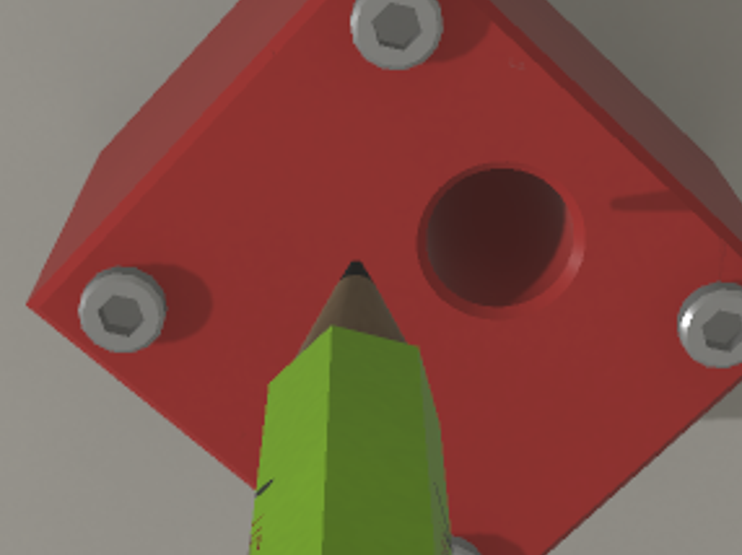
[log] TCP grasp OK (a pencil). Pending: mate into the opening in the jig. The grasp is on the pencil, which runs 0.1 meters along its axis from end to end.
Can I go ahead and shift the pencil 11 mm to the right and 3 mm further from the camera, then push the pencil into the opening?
Yes. It's already straight, so go ahead.
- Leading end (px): (356, 266)
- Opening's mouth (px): (500, 242)
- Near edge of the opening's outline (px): (493, 172)
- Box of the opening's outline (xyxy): [427, 171, 574, 310]
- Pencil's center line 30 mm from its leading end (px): (354, 469)
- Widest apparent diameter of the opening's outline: 149 px
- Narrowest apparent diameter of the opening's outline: 138 px
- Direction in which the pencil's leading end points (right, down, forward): [0.01, -0.37, 0.93]
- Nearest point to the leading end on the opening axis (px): (512, 288)
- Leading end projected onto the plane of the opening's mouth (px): (355, 221)
